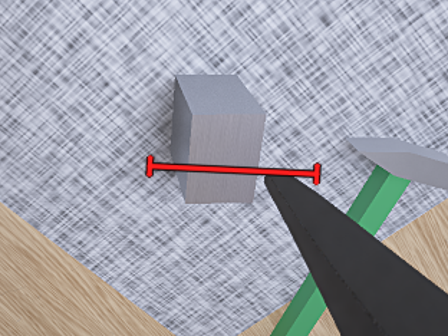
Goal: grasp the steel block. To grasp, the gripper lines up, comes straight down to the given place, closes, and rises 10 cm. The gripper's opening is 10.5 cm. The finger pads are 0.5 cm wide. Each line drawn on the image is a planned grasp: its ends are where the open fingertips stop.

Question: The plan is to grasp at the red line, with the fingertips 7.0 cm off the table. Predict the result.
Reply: The fingers miss it, and close on air.
